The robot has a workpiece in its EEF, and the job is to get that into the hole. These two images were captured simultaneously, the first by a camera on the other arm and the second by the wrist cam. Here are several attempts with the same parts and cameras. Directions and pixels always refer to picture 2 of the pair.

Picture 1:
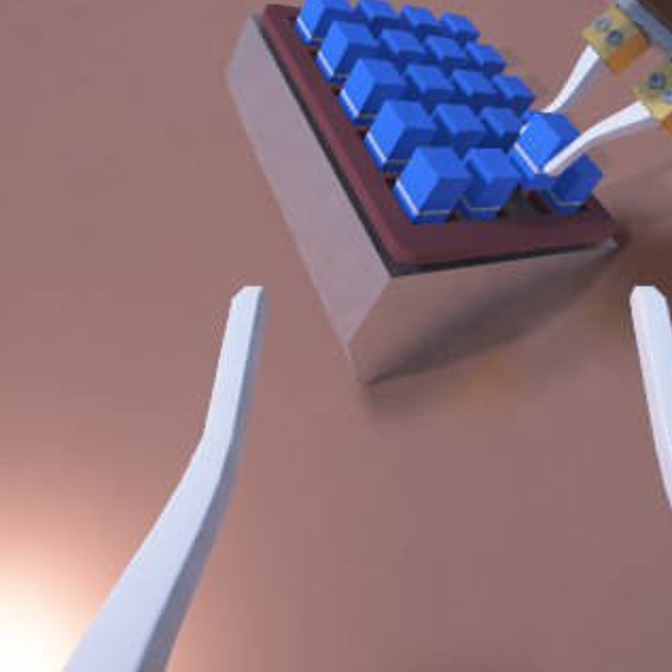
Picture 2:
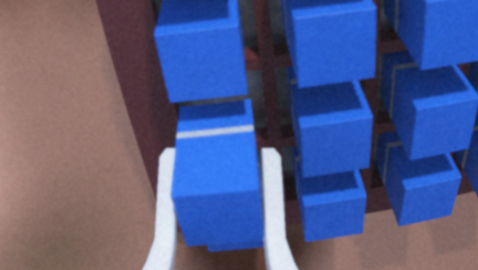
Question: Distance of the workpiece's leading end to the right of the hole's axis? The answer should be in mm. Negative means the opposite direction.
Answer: -0.2

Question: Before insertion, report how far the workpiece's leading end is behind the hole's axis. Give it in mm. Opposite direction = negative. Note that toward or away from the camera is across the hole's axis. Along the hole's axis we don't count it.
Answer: -3.2

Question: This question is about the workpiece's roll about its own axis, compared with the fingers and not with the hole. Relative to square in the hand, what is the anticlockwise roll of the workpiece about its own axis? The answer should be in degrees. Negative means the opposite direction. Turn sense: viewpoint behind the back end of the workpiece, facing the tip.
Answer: 7.8

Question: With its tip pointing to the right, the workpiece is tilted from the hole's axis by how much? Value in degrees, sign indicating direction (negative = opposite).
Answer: 0.0

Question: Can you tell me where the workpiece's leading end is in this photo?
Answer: (219,129)

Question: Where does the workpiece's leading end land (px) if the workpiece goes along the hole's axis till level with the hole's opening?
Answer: (219,101)

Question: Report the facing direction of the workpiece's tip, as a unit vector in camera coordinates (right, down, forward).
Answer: [0.00, -0.45, 0.89]

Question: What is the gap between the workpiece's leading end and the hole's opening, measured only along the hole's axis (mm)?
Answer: 10.2 mm

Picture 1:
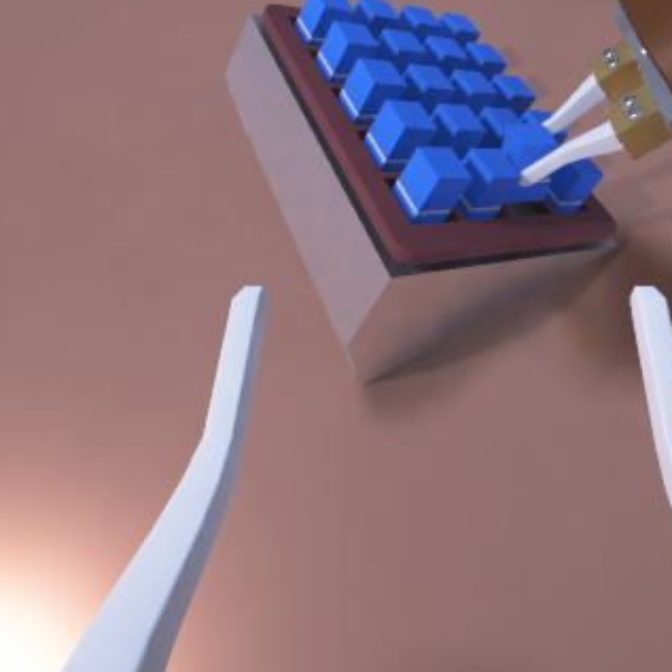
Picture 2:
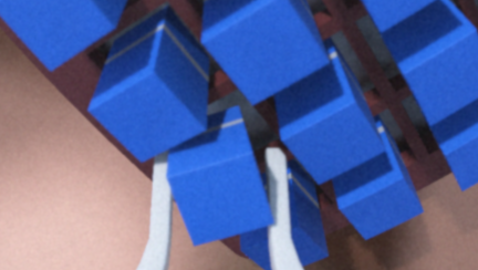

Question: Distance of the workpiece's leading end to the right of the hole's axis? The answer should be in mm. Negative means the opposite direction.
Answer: -2.1

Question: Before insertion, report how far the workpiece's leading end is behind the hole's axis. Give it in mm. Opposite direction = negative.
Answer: -1.8

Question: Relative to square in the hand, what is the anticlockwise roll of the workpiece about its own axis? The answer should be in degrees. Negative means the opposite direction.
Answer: 17.2

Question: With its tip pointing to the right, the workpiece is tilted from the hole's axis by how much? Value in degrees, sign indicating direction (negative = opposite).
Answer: -2.9

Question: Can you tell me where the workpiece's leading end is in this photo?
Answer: (215,145)

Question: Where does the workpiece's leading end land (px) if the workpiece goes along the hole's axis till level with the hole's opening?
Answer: (215,135)

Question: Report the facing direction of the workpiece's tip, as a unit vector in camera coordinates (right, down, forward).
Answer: [-0.05, -0.12, 0.99]

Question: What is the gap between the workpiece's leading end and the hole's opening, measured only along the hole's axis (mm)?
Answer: 3.4 mm

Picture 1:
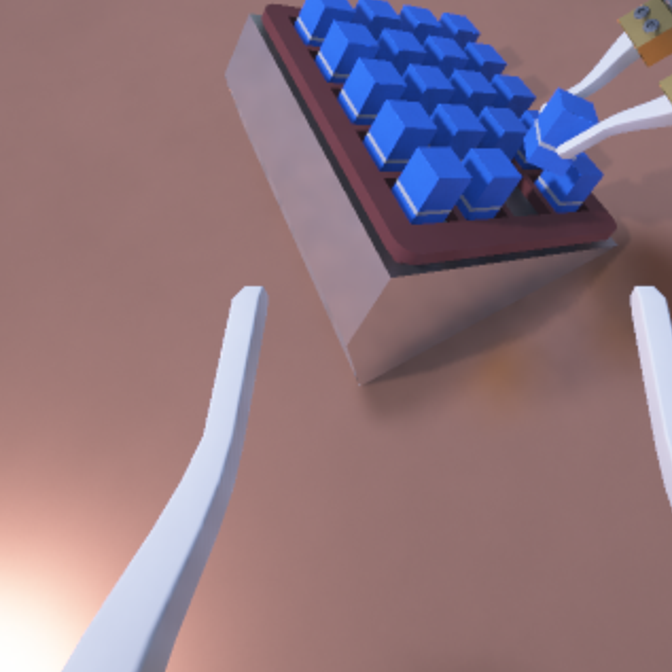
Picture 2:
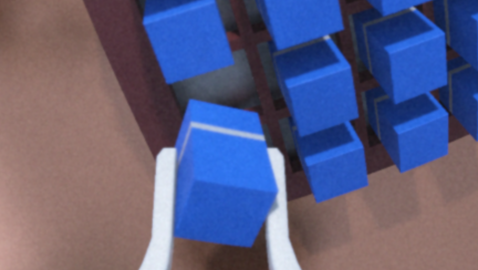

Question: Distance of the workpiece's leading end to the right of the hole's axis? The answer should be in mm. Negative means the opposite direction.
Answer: -1.9

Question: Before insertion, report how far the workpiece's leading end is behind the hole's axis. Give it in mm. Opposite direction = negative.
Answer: -3.7

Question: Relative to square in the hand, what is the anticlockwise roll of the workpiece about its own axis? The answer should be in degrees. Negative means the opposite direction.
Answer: -16.6

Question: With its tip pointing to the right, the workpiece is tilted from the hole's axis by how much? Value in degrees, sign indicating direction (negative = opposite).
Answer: 1.0

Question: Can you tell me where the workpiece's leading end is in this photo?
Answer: (214,133)

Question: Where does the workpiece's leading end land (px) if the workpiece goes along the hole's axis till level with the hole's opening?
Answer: (206,84)

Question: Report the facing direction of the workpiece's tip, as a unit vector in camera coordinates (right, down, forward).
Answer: [-0.08, -0.36, 0.93]

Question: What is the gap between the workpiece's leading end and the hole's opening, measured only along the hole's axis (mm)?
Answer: 21.1 mm

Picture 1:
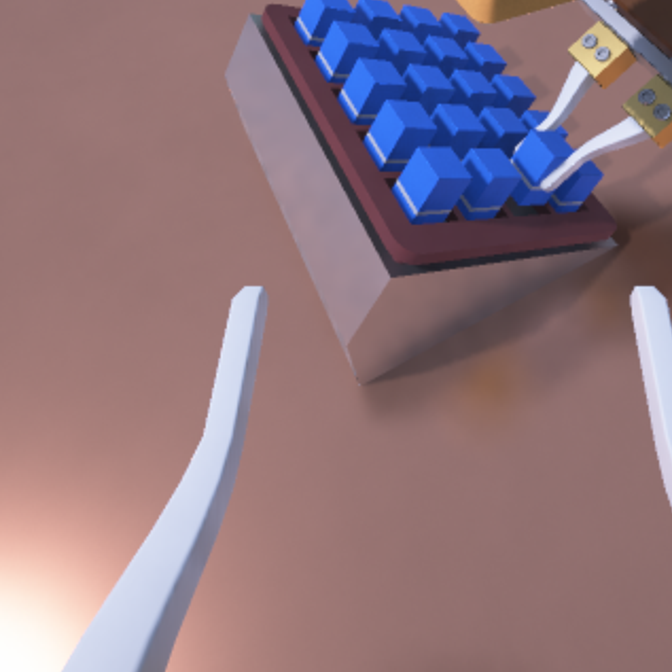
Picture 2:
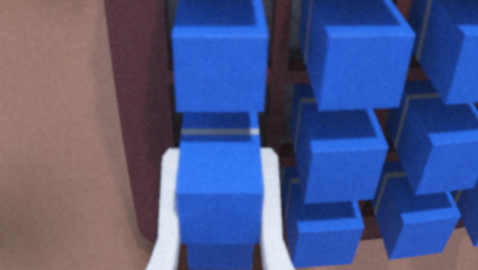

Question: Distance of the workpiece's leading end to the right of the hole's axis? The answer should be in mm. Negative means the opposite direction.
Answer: 0.0

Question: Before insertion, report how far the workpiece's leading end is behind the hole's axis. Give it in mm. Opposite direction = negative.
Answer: 0.0

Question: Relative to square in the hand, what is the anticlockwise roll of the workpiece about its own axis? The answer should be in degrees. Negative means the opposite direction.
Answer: 0.0

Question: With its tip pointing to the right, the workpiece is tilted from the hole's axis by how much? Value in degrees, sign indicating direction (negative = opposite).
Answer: 0.0

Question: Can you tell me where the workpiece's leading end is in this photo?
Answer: (220,129)

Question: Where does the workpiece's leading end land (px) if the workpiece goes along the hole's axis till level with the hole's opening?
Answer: (220,123)

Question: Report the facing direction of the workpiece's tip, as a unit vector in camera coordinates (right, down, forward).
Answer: [0.00, -0.44, 0.90]

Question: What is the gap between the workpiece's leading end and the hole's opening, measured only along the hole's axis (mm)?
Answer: 2.0 mm

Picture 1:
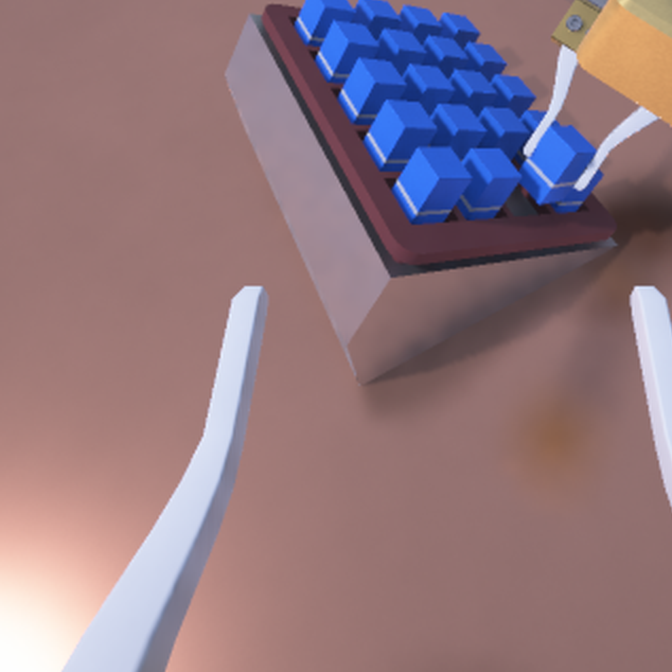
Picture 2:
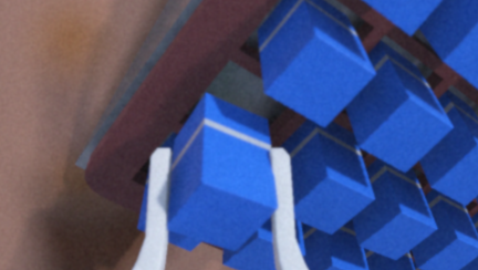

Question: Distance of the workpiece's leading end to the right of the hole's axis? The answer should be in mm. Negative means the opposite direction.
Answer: -4.7

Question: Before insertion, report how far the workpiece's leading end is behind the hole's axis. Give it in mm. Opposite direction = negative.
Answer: -2.2

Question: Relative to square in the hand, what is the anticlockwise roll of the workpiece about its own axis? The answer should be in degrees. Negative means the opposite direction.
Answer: -28.7

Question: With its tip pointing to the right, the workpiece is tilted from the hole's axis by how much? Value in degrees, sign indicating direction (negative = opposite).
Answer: -1.0

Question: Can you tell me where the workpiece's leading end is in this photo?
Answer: (220,129)

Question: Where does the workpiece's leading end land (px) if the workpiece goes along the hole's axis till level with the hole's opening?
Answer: (220,106)

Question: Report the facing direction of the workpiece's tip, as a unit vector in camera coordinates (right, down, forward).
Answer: [0.00, -0.44, 0.90]

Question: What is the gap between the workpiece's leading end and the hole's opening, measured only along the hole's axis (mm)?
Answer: 8.3 mm
